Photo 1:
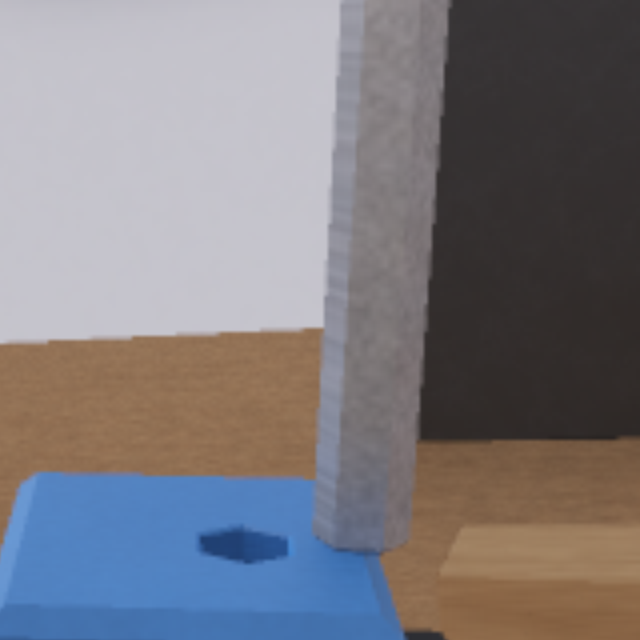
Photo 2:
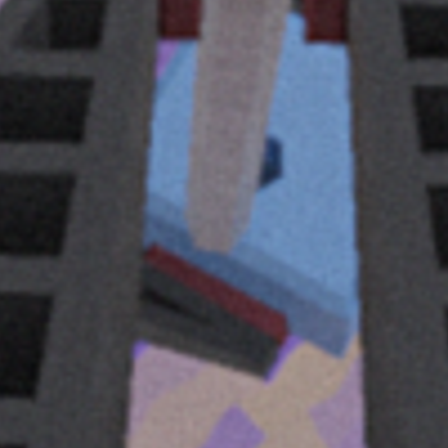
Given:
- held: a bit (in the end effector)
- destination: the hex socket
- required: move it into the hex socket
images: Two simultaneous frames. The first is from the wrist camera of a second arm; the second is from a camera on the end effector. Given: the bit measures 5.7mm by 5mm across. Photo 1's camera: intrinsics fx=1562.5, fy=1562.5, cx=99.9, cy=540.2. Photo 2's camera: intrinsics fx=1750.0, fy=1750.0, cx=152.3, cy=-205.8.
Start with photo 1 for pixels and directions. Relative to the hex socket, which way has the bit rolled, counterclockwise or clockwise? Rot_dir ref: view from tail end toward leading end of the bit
counterclockwise
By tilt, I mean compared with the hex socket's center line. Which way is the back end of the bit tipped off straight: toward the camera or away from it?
The back end is tipped away from the camera.
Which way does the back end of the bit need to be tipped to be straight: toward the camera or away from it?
The back end needs to be tipped toward the camera.
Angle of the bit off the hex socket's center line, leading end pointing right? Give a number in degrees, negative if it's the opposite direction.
0
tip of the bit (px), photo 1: (360, 542)
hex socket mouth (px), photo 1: (245, 543)
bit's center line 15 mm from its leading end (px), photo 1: (376, 290)
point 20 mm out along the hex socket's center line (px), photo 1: (261, 205)
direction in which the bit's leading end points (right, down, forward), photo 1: [-0.01, 0.95, 0.31]
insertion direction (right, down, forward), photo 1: [-0.01, 0.93, 0.36]
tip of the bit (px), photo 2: (216, 224)
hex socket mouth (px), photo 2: (252, 160)
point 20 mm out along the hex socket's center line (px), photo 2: (254, 76)
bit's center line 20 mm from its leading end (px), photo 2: (225, 152)
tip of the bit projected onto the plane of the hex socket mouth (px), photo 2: (216, 224)
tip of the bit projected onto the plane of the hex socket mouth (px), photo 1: (359, 546)
